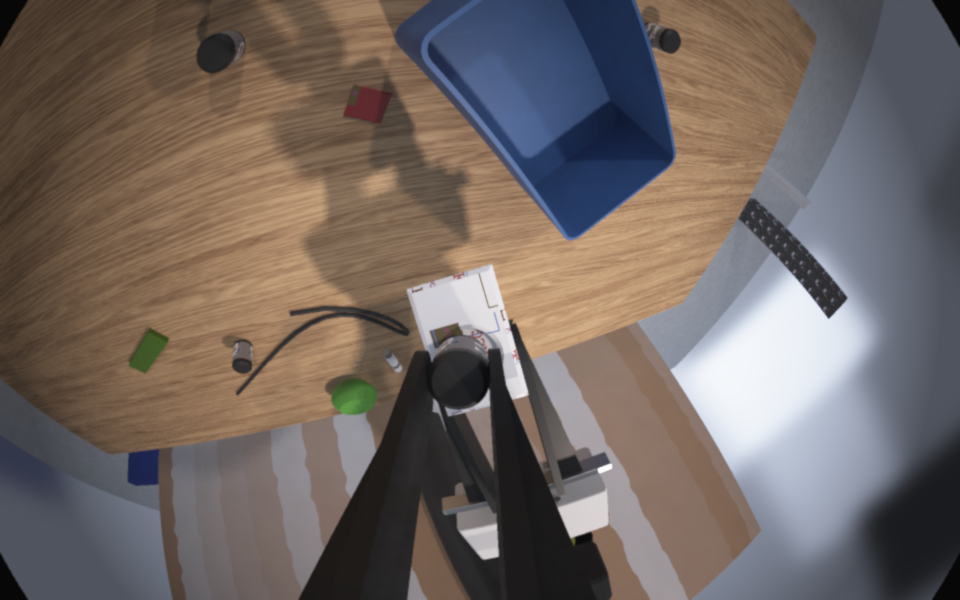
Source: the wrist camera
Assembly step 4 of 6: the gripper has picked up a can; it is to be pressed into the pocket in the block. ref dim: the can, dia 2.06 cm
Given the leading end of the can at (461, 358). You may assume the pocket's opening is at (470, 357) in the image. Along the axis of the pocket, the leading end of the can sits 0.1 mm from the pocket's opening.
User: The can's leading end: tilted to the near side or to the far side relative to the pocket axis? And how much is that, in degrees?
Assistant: 0°
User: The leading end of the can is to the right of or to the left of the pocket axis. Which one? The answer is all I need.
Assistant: left
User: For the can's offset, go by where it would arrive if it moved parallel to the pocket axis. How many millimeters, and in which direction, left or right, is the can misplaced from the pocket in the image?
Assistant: 3 mm, left
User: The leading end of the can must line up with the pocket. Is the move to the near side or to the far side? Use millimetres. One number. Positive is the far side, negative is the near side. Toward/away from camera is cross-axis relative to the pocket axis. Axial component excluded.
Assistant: -1
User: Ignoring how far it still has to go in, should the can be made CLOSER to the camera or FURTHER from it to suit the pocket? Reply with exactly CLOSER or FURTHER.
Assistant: CLOSER
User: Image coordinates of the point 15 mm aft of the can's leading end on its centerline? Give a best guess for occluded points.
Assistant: (459, 370)
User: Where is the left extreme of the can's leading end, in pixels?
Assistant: (441, 355)
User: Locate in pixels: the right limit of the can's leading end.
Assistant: (482, 361)
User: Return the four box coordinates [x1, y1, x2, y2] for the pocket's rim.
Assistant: [442, 329, 498, 383]
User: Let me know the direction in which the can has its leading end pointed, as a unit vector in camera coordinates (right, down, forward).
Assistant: [0.00, -0.10, 0.99]
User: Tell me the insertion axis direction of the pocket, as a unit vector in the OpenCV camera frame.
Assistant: [0.00, -0.10, 0.99]
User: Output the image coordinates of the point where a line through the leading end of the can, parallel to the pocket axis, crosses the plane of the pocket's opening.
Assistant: (461, 358)
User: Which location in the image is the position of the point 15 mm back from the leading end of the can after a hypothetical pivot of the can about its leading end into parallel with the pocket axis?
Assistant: (459, 370)
